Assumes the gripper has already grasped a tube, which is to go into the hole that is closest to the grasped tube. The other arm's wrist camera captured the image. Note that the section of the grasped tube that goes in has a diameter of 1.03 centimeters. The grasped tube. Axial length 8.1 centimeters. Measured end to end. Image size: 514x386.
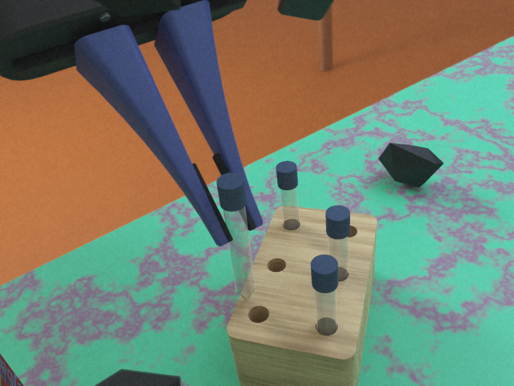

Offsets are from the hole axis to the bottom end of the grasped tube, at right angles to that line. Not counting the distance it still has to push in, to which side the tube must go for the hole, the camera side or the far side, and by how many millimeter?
To the camera side, 10.9 mm.
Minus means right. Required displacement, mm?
-4.7 mm
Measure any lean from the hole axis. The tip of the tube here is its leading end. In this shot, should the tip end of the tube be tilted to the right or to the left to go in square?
It should be tilted to the right.
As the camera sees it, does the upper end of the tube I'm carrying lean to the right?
Yes
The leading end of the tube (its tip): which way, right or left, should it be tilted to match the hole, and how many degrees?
Right, 2°
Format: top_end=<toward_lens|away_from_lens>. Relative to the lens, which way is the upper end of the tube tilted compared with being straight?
top_end=toward_lens
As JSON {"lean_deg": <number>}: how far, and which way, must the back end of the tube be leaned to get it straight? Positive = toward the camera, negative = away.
{"lean_deg": -2}
